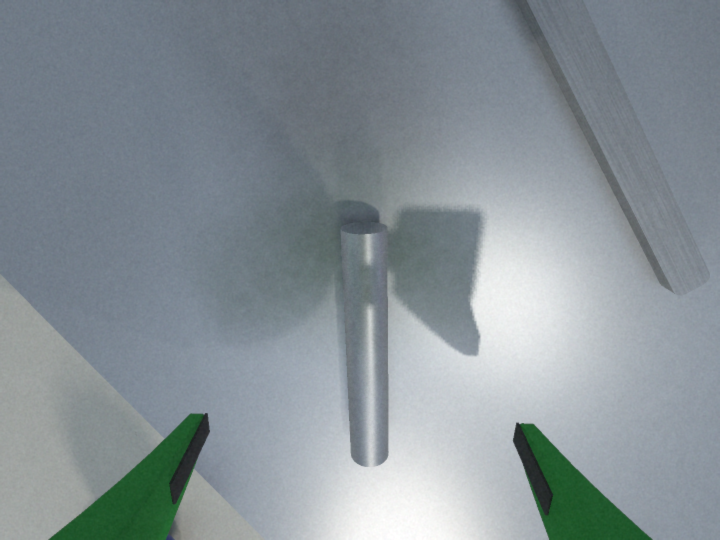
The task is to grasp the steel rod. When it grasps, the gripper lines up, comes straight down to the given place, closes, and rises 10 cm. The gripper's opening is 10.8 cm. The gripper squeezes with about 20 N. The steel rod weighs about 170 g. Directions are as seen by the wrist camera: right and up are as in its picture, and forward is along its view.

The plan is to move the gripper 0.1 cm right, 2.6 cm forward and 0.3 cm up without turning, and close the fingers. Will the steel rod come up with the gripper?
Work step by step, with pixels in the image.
Open fingertips: (234, 394) and (495, 401)
Their height above the table: 0.8 cm
Way in: clear.
The fingers overlap it by 0.9 cm from their tips.
Width at the pads: 1.6 cm
Once gripped, the pads press on it head-on.
Weight: about 170 g
Center of mass: (367, 351), 2.2 cm horizontally from the middle of where it's gripped
The pads can hold that.
Answer: Yes

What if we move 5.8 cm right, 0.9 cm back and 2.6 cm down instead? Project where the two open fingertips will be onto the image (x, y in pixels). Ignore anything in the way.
(372, 508) and (696, 518)
